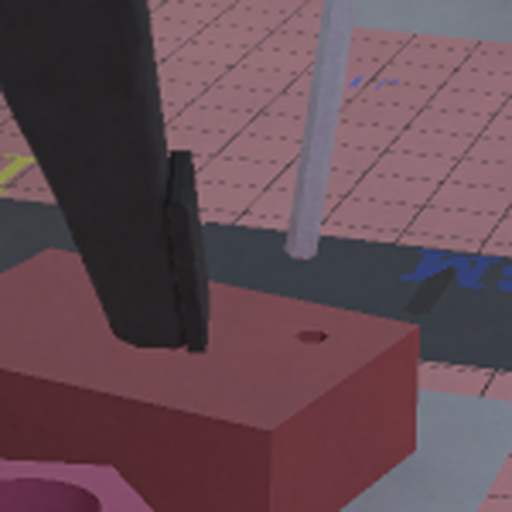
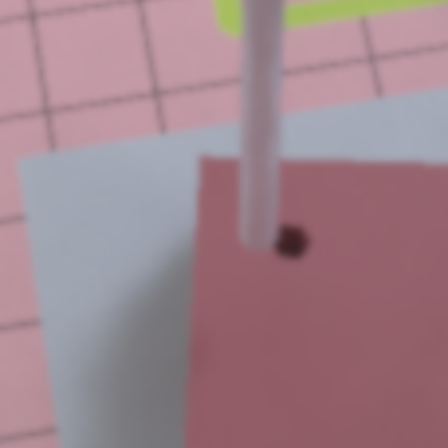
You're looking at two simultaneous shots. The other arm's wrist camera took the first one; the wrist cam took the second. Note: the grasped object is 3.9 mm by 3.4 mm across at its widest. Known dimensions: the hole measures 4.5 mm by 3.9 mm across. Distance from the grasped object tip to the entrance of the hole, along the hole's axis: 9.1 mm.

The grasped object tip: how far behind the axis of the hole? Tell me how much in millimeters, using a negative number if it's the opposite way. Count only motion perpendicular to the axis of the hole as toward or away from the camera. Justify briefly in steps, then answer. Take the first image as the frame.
The first image: lower end at (300, 254), hole at (311, 336)
The second image: lower end at (258, 238), hole at (291, 241)
Let g be the gap along the axis, d the offset away from the first image's camera, and s the offset to the right in the first image
s ≈ -1.6 mm
In the first image it looks 10.1 mm out along the axis: 0.93 g + 0.37 d = 10.1
In the second image it looks -3.4 mm across the axis (right is positive): -0.89 d - 0.45 s = -3.4
Solving: g = 9.0 mm, d = 4.6 mm
Final answer: 4.6
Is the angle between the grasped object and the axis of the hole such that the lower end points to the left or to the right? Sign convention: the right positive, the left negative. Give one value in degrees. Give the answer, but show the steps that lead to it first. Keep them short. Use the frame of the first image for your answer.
Lower end at (300, 254)
30 mm back along its center line: (336, 25)
If it were straight, that would be at (303, 15)
The difference has a component of 33.1 px to the right
At about 8.44 px/mm, that's 33.1 / 8.44 = 3.9 mm
Its upper end leans asin(3.9 / 30) = 7° that way, so its lower end points to the left
Final answer: -7
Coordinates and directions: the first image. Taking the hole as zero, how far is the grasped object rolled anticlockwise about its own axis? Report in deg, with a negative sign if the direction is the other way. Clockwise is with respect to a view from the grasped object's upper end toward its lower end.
0
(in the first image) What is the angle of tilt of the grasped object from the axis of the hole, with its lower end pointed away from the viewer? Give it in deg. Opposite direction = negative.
5
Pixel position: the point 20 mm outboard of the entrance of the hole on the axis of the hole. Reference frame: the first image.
(314, 181)
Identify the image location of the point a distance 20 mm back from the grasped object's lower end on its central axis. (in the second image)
(260, 128)
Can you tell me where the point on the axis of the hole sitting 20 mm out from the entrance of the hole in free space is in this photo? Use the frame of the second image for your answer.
(291, 163)
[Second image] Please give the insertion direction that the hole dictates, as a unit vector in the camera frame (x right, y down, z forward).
[-0.02, 0.43, 0.90]
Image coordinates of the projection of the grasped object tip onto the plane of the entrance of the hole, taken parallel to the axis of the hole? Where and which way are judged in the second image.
(259, 271)
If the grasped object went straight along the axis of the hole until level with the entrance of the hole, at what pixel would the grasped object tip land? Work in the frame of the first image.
(299, 322)
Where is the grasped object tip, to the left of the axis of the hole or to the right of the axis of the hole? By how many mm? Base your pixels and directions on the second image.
3.5 mm left
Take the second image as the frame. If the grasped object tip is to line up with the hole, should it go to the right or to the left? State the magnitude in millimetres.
3.5 mm right
